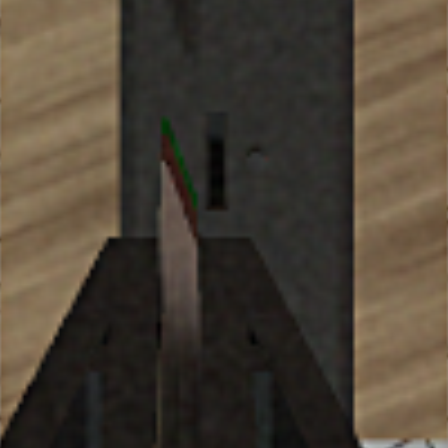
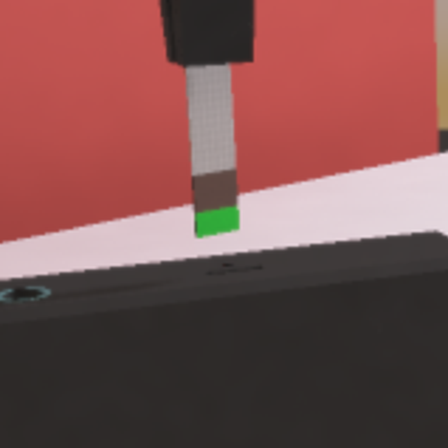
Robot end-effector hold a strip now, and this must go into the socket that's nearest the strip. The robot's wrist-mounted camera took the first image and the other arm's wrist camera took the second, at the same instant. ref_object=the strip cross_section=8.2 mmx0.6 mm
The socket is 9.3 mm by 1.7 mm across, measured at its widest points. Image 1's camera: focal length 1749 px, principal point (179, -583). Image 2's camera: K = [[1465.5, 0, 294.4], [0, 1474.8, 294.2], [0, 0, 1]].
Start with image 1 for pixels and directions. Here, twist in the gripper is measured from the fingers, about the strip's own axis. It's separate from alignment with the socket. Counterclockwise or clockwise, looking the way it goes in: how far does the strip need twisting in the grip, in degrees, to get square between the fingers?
clockwise, 20 degrees
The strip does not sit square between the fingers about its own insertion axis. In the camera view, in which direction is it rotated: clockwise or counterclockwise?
Counterclockwise
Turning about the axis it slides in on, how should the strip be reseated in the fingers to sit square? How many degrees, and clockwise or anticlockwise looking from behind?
20 degrees clockwise
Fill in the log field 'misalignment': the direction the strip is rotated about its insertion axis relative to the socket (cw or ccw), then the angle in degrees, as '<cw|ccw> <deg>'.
ccw 20
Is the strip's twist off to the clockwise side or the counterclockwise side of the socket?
counterclockwise
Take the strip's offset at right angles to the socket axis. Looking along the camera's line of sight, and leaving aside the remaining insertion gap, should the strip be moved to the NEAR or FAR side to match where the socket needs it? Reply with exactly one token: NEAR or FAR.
FAR
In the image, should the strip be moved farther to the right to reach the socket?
Yes
